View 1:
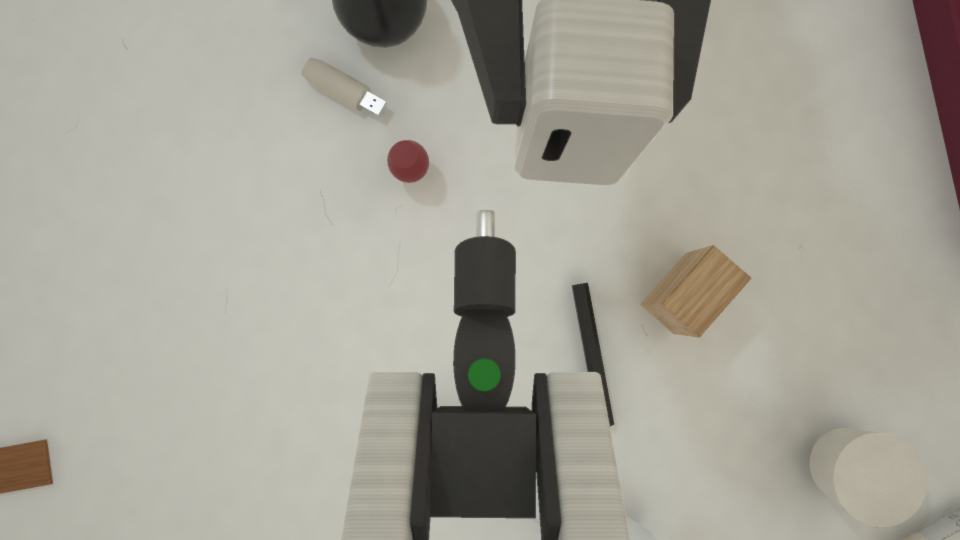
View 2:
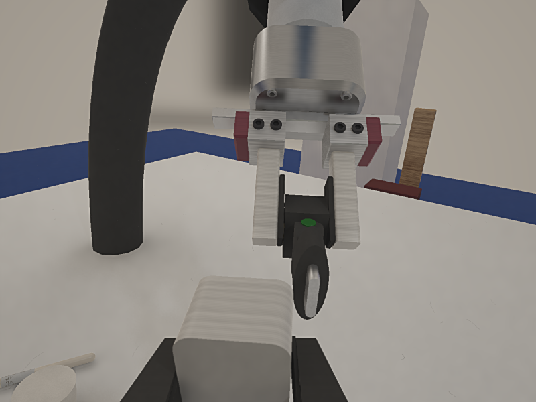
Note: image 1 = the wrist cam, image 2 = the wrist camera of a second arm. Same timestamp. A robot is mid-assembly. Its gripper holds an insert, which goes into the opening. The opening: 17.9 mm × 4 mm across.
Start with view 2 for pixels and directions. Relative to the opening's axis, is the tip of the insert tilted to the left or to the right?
Right
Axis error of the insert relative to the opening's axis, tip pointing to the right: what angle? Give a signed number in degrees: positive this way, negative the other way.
3
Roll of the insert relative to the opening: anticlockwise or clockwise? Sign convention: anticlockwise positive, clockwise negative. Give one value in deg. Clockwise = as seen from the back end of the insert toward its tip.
2
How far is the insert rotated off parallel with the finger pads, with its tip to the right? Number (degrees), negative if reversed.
-1
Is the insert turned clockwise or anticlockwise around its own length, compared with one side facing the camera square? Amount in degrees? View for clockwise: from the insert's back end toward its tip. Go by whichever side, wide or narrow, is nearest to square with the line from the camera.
Anticlockwise, 11 degrees
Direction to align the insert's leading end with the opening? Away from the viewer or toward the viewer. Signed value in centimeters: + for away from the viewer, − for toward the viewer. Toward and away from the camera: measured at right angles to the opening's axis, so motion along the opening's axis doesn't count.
-0.35
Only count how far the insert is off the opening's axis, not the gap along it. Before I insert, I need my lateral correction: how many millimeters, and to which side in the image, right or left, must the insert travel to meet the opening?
13.3 mm, left
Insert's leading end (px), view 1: (485, 220)
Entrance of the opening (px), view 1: (555, 146)
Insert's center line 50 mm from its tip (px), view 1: (483, 472)
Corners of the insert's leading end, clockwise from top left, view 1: (476, 209), (494, 210), (493, 229), (477, 228)
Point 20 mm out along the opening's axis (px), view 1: (551, 240)
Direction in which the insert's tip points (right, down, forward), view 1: [0.01, -0.99, 0.16]
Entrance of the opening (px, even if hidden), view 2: (268, 325)
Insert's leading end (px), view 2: (312, 298)
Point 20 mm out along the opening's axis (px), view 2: (273, 279)
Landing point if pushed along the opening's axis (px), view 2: (313, 336)
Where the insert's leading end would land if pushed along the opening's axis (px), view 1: (490, 147)
